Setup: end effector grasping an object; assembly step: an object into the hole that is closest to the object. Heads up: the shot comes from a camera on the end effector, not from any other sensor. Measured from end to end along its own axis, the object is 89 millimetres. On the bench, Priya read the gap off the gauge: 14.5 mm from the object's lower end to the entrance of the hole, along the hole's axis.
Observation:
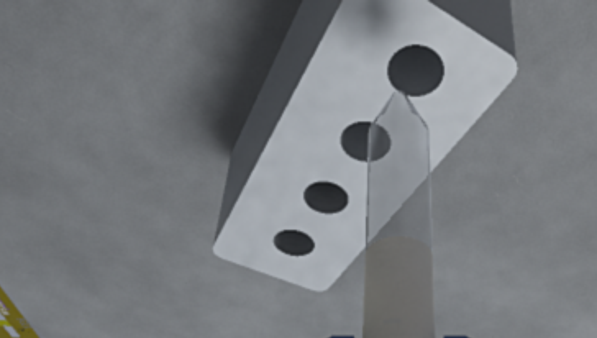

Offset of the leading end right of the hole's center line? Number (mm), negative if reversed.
-3.8
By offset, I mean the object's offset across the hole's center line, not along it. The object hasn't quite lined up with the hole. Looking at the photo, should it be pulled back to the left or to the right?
It should be pulled back to the right.
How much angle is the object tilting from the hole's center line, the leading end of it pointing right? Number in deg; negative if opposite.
-1
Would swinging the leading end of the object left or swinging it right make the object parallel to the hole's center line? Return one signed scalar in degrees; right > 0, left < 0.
1
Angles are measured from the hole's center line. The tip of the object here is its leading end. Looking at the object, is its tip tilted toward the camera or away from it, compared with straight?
toward
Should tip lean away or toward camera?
away
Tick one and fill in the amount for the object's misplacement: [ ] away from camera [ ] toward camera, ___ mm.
Toward camera, 4.5 mm
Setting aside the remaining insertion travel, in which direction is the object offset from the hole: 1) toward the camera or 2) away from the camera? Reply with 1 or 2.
1
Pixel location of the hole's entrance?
(415, 71)
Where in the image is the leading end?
(398, 96)
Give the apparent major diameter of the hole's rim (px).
57
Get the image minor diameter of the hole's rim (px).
52
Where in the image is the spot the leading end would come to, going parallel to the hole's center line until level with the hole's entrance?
(400, 54)
